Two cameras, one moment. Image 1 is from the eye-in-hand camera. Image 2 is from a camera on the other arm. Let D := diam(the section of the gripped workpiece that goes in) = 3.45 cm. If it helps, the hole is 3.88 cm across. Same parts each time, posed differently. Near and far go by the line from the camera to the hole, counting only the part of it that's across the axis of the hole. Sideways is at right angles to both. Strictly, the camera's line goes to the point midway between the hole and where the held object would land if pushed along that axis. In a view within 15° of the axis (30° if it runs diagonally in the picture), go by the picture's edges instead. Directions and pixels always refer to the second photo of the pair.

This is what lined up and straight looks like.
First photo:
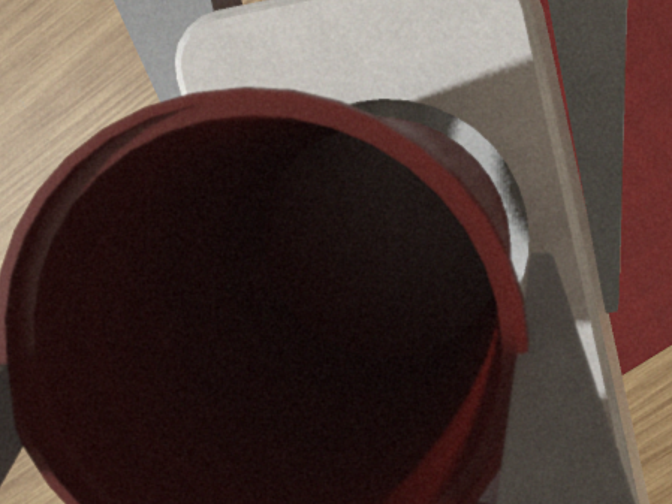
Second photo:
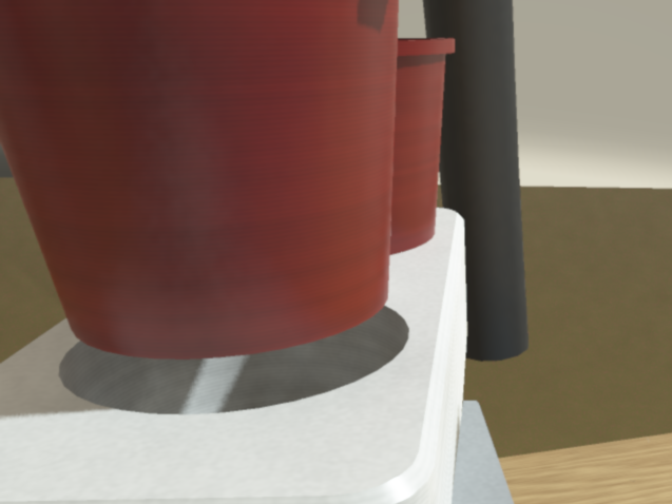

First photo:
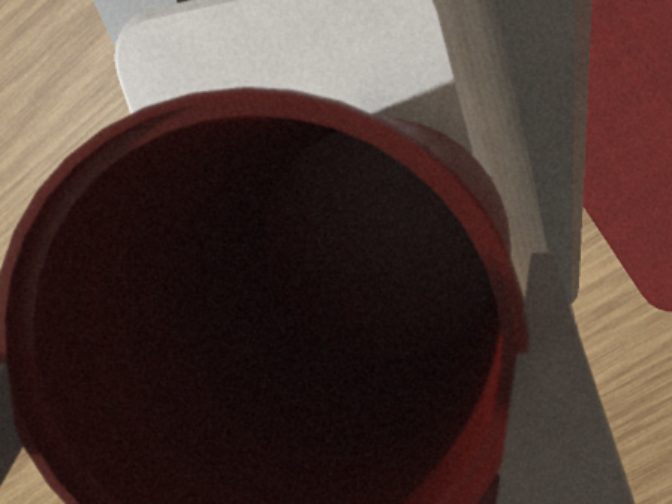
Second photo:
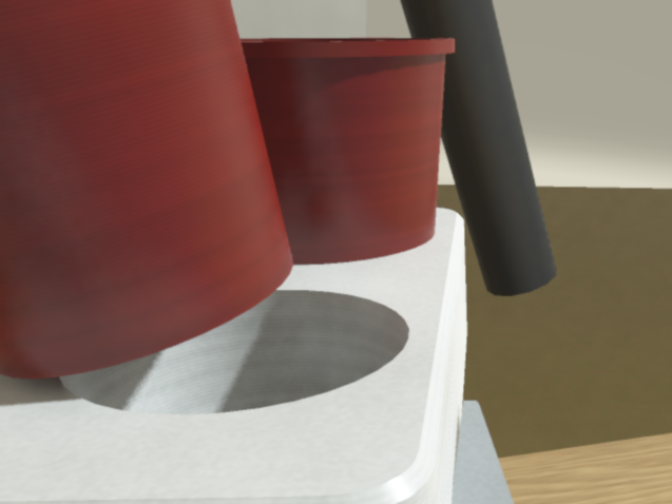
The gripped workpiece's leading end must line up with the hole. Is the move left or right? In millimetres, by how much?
Right, 9.6 mm
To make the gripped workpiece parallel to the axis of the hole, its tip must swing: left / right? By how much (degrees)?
Left, 12°
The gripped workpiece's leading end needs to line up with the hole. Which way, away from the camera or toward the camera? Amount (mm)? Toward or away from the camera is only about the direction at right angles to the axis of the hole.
Toward, 5.4 mm
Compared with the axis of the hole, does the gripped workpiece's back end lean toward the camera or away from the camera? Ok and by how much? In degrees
0°
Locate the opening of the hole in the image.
(244, 340)
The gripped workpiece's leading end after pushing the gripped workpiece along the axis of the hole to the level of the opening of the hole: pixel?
(155, 336)
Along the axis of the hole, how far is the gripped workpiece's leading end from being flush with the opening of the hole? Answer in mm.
4.3 mm

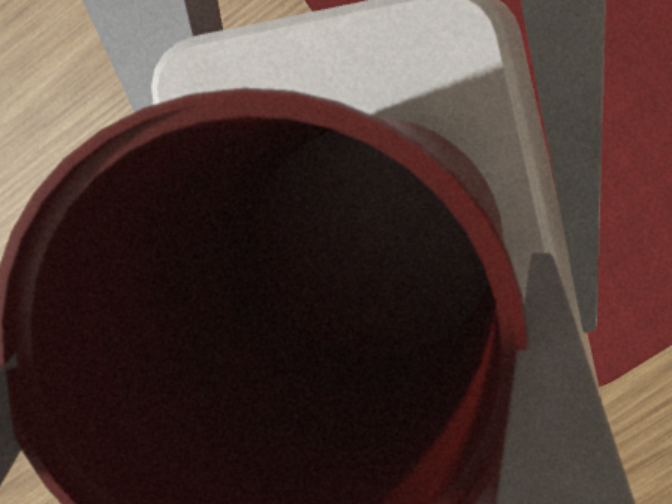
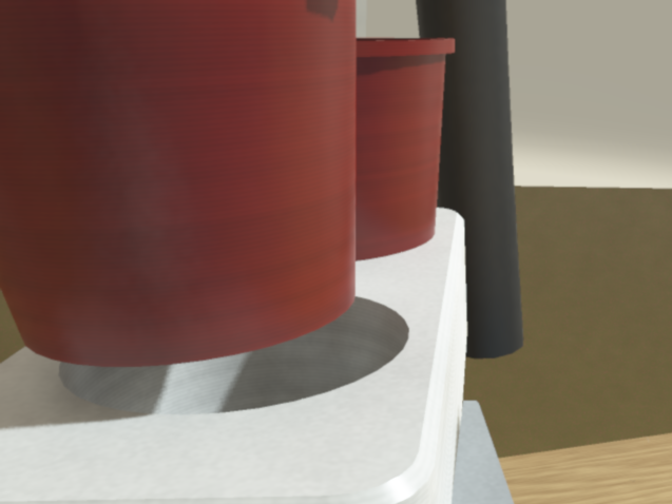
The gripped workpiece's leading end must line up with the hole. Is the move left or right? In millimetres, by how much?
Right, 4.2 mm
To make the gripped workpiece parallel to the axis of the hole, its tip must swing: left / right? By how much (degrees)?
Left, 1°
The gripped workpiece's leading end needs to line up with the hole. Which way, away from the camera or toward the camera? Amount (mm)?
Away, 1.7 mm
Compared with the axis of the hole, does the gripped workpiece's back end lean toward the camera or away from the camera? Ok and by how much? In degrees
0°
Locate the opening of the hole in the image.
(244, 340)
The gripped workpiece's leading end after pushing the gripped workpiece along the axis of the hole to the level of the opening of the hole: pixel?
(206, 350)
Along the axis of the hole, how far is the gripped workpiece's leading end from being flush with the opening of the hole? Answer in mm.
5.4 mm

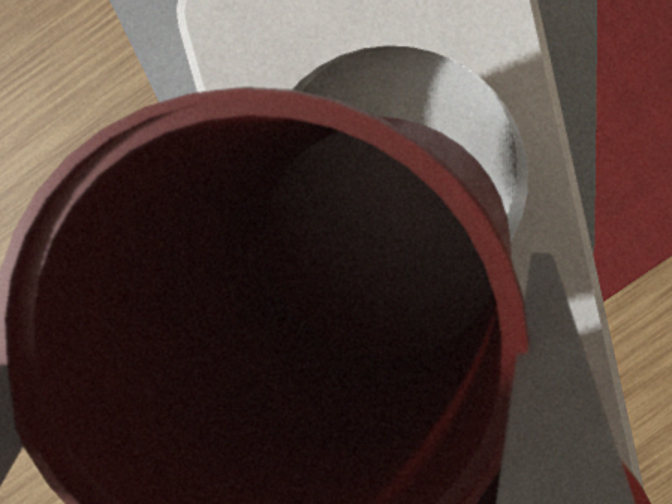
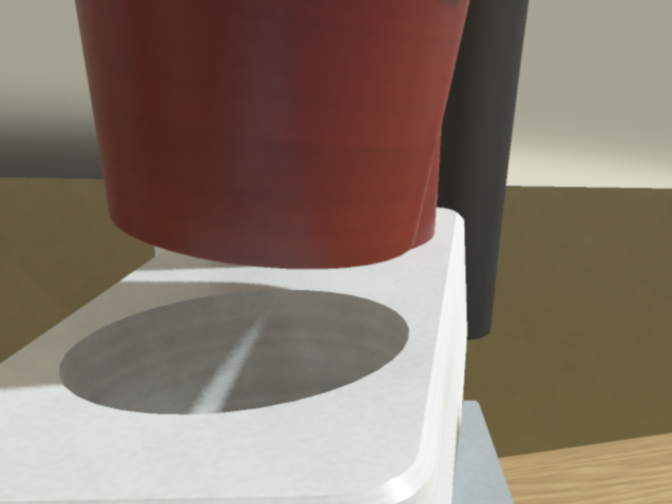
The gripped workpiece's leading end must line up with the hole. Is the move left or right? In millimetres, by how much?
Left, 4.9 mm
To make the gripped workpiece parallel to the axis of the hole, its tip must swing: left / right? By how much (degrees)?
Right, 9°
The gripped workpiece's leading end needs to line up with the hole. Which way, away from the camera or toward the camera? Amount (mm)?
Toward, 5.7 mm
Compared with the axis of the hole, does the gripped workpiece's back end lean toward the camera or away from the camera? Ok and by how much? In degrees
Toward, 4°
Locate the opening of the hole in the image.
(244, 340)
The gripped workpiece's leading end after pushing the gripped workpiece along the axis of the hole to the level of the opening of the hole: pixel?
(283, 319)
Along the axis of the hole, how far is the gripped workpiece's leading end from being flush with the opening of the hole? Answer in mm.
12.6 mm
